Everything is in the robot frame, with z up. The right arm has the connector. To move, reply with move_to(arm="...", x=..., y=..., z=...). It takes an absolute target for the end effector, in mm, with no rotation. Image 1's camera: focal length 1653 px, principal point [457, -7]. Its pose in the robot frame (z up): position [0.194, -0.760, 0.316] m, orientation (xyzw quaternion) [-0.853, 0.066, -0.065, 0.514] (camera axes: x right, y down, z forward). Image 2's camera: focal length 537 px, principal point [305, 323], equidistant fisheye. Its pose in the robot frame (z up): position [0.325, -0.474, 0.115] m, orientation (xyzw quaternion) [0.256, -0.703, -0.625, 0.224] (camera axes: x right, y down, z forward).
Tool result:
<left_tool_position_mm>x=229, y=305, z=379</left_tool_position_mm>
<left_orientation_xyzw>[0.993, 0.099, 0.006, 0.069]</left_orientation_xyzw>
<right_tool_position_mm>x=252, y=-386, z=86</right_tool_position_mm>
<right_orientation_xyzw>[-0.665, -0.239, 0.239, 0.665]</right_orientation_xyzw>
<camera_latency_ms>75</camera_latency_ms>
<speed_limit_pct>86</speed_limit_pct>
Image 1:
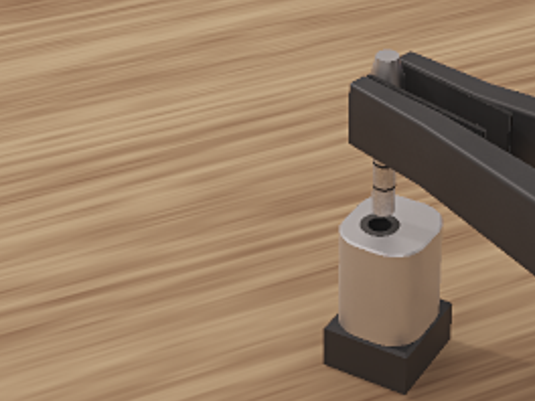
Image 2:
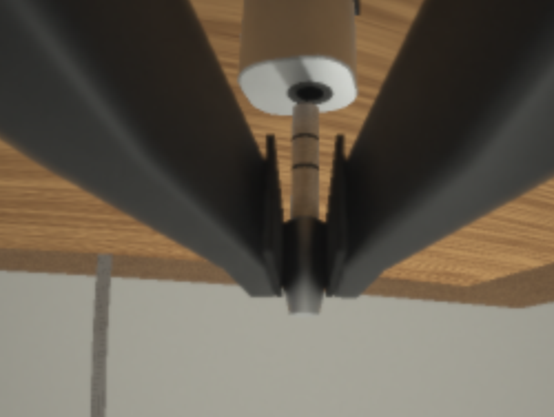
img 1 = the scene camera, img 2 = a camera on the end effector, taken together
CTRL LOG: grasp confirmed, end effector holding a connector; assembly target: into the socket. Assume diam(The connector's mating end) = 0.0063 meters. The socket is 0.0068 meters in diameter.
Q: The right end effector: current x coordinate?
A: 252
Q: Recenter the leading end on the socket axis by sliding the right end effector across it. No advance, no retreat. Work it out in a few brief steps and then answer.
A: Now at x=252, y=-386, z=86
Move by x=-1, y=0, z=0
x: 252 - 1 = 251
y: -386 + 0 = -386
z: 86 + 0 = 86
So: move_to(arm="right", x=251, y=-386, z=86)
